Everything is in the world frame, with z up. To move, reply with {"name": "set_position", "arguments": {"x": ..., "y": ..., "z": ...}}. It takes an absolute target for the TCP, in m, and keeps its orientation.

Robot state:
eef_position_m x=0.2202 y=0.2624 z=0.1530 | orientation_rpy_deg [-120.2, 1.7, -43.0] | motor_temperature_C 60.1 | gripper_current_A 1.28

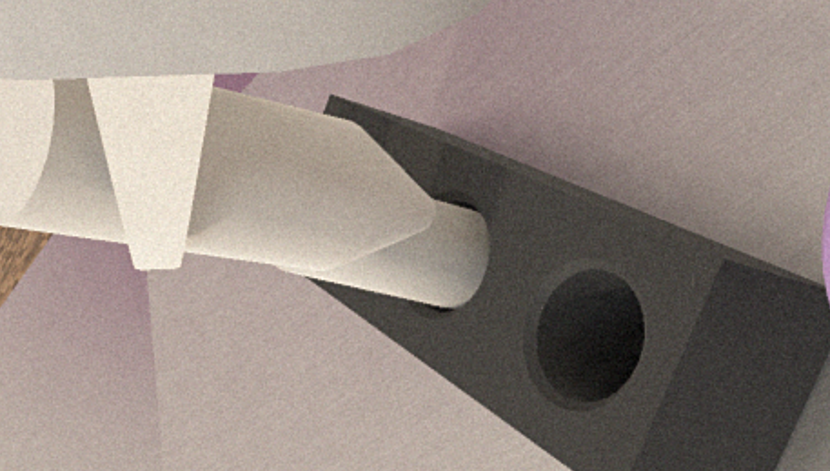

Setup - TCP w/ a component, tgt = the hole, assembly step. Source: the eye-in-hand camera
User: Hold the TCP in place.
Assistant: {"name": "set_position", "arguments": {"x": 0.2202, "y": 0.2624, "z": 0.1530}}

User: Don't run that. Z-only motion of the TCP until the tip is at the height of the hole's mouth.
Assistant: {"name": "set_position", "arguments": {"x": 0.2202, "y": 0.2624, "z": 0.0951}}
